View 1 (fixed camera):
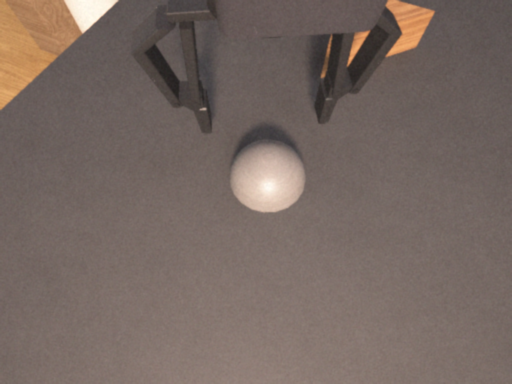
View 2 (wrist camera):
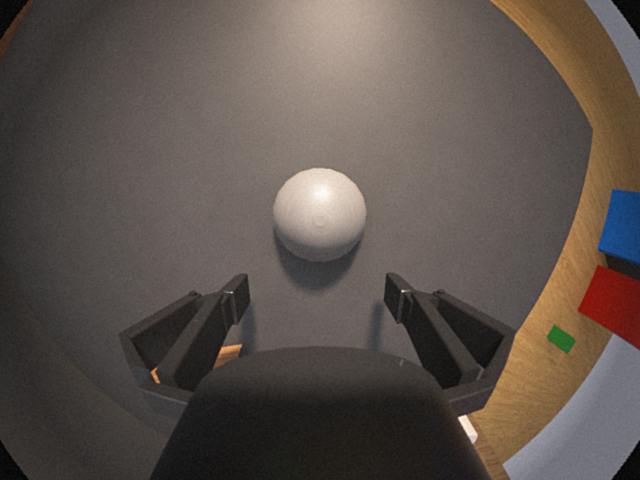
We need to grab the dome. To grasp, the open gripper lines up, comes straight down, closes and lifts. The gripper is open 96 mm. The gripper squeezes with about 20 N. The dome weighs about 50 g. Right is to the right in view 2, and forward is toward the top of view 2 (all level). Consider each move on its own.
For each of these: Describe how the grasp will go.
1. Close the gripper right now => The fingers miss it, and close on air.
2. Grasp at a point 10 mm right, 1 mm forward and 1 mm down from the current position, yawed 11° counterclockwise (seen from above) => The fingers miss it, and close on air.
